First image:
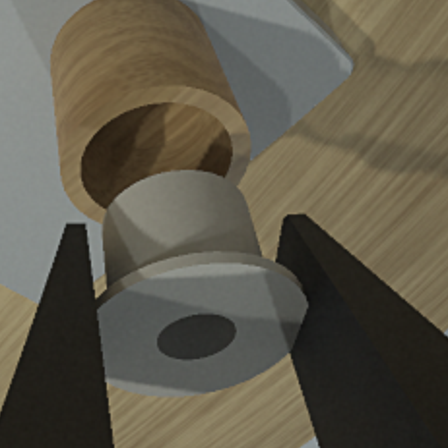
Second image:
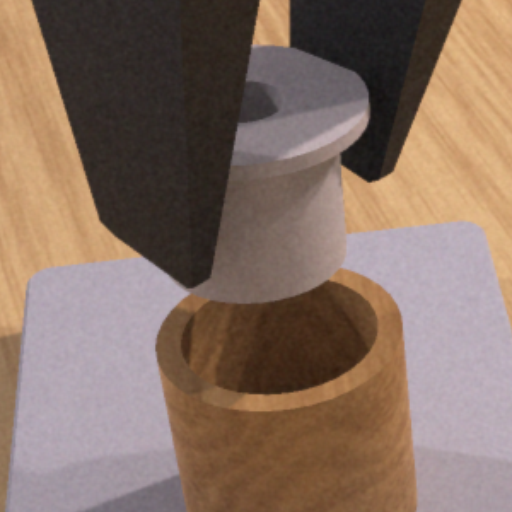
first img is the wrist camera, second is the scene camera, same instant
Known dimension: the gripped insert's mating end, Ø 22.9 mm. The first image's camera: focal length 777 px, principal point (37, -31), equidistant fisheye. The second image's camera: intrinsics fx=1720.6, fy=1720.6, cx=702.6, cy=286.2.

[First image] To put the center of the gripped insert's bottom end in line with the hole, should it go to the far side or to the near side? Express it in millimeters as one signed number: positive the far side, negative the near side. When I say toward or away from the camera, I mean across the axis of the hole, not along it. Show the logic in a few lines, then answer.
The first image: leading end at (175, 224), hole at (157, 164)
The second image: leading end at (256, 252), hole at (280, 332)
Let g be the gap along the axis, d the offset away from the first image's camera, and s the offset to the right in the first image
s ≈ 0.5 mm
In the first image it looks 9.9 mm out along the axis: 0.67 g + 0.74 d = 9.9
In the second image it looks -1.6 mm across the axis (right is positive): -0.83 d - 0.56 s = -1.6
Solving: g = 13.0 mm, d = 1.6 mm
Final answer: -1.6
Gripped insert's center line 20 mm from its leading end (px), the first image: (194, 326)
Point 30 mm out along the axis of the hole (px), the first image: (191, 303)
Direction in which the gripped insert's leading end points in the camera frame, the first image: [0.00, -0.45, 0.89]
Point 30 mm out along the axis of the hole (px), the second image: (253, 139)
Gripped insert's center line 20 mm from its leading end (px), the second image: (241, 115)
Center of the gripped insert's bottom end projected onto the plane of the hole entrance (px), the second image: (268, 332)
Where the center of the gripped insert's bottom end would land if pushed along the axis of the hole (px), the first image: (161, 170)
